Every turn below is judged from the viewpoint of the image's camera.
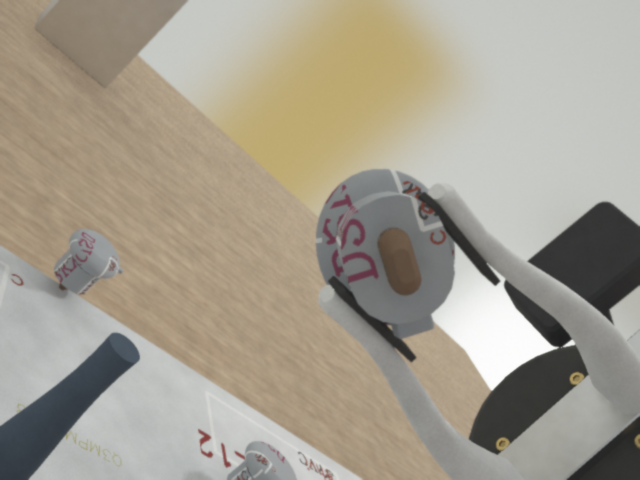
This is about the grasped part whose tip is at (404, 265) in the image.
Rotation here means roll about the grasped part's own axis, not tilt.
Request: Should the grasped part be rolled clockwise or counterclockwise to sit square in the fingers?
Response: counterclockwise
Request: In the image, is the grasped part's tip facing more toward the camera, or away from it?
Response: toward
